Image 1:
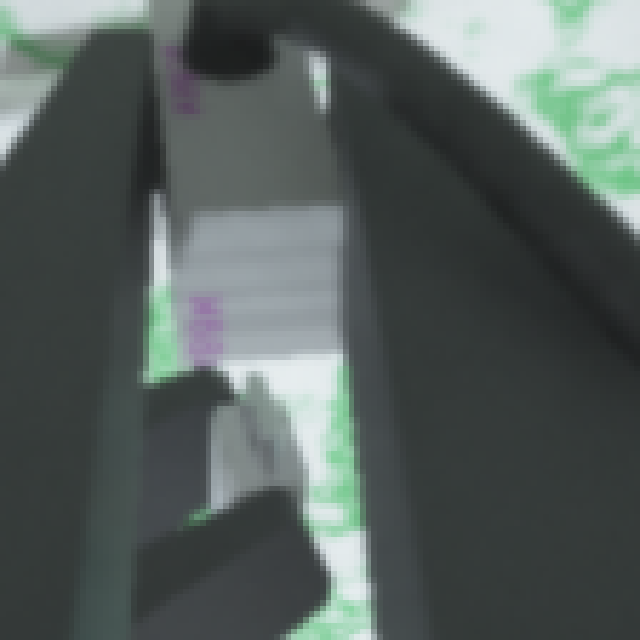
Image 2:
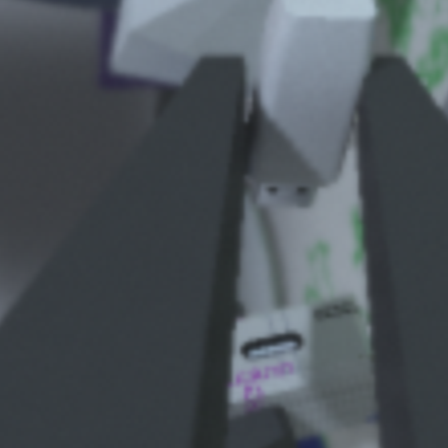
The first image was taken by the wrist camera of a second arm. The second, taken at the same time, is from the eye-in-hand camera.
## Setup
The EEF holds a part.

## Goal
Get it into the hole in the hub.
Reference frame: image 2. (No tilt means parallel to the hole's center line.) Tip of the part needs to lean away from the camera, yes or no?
Yes
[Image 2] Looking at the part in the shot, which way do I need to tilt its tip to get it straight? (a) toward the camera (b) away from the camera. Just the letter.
b
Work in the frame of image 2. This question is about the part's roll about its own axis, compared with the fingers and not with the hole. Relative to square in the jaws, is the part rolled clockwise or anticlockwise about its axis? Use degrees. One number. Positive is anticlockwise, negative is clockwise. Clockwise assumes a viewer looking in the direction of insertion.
6
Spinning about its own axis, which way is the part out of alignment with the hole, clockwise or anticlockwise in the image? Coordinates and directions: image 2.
It's out clockwise.
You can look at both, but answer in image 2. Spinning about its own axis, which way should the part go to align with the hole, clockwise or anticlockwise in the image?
It should go anticlockwise.
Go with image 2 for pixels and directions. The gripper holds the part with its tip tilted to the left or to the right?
The tip is tilted to the left.
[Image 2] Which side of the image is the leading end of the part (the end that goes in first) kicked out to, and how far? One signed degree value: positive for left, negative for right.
10°
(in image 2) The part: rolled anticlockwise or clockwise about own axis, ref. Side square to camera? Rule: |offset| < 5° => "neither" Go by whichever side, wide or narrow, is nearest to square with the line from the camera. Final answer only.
anticlockwise
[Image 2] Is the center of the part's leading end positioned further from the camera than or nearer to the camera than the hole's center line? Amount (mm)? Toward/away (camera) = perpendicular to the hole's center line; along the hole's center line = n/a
4 mm further
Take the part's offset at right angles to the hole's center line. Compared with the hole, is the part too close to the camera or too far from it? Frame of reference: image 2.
Too far
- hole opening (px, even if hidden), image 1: [230, 206]
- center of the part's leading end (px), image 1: [262, 403]
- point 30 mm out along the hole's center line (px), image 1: [232, 446]
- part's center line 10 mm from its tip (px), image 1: [259, 460]
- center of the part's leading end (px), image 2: [282, 199]
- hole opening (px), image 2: [272, 345]
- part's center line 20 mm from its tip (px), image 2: [308, 84]
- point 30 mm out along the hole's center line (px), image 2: [265, 211]
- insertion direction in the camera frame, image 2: [0.04, 0.74, 0.68]
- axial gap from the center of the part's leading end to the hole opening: 27 mm
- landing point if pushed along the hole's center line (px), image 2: [285, 321]
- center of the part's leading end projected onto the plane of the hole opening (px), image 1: [263, 184]
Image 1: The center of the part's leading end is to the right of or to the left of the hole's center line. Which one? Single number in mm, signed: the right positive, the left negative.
3
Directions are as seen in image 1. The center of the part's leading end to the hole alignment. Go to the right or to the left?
left
